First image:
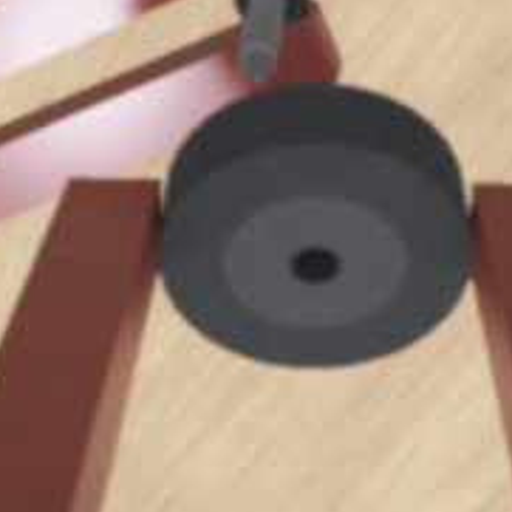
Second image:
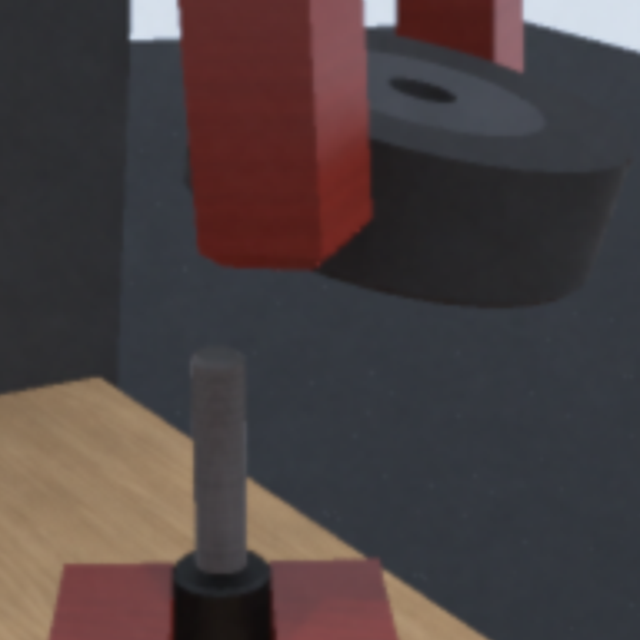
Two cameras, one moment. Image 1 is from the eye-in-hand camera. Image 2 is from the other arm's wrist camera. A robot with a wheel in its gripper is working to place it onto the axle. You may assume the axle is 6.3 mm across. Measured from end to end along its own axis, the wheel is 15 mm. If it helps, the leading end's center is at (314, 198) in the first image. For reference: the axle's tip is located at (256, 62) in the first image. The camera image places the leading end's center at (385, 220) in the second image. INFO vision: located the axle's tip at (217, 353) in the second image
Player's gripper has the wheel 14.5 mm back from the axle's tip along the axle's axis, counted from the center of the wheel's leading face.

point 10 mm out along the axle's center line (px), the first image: (252, 88)
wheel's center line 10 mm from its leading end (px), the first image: (314, 243)
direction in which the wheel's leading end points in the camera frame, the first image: [0.01, -0.68, 0.74]
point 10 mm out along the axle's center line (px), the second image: (216, 269)
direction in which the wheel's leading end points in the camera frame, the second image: [-0.21, 0.83, 0.53]
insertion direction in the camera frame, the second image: [0.02, 0.87, 0.50]
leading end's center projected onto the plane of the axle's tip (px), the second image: (381, 343)
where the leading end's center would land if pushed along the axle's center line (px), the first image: (316, 156)
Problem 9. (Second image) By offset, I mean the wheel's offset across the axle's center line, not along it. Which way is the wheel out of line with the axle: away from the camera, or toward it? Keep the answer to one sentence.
It is out of line away from the camera.
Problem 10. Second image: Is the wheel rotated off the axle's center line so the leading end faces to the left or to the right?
left
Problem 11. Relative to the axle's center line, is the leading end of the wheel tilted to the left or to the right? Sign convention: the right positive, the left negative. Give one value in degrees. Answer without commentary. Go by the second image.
-13
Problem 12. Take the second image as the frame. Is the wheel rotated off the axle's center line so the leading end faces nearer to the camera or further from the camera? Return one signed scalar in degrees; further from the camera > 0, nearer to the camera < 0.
2
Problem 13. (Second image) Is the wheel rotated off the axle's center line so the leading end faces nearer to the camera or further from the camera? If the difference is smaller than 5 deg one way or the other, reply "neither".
neither
